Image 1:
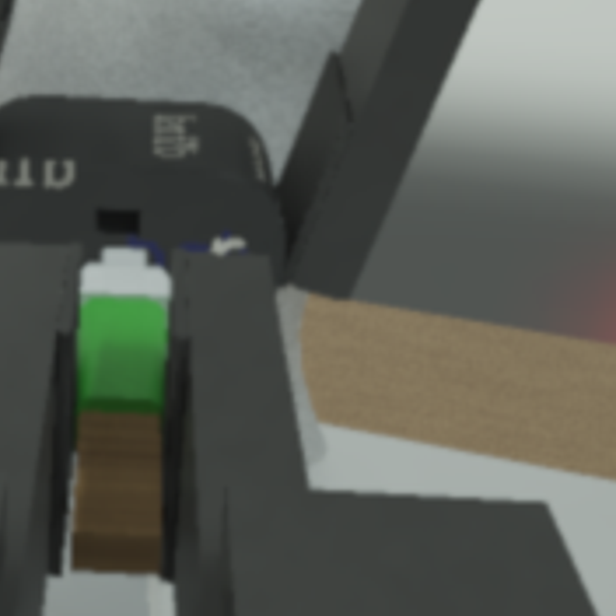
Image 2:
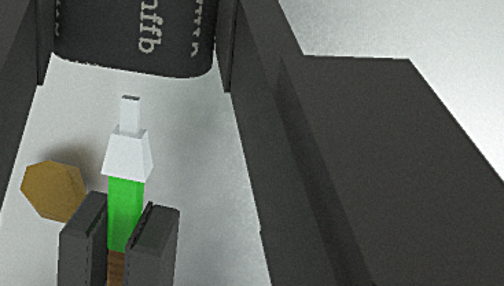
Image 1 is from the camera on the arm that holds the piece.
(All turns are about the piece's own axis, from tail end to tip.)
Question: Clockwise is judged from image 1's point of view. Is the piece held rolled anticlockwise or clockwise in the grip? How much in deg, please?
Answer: 0 degrees

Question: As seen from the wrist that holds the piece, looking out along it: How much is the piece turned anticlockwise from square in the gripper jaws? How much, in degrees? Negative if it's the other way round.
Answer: 0
